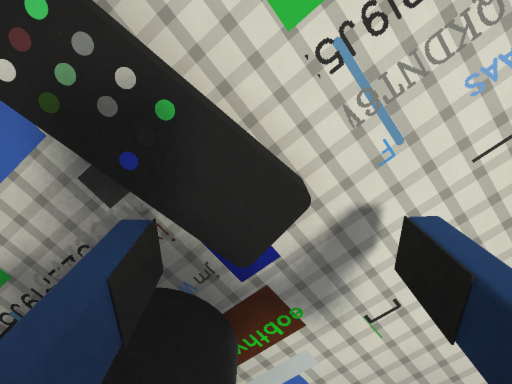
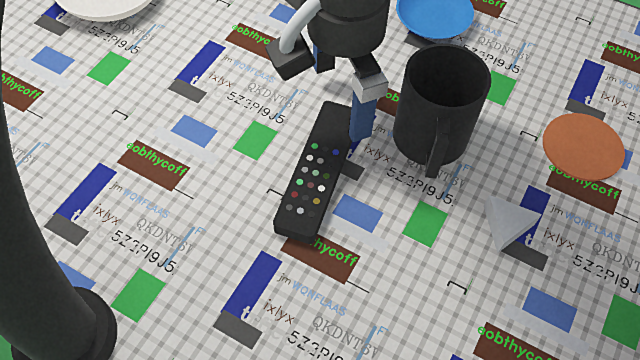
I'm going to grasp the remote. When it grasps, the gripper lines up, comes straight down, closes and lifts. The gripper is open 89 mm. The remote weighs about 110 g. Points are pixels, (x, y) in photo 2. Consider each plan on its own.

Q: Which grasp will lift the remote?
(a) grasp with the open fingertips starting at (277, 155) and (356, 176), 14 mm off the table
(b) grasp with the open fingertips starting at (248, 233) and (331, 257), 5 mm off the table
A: (a)
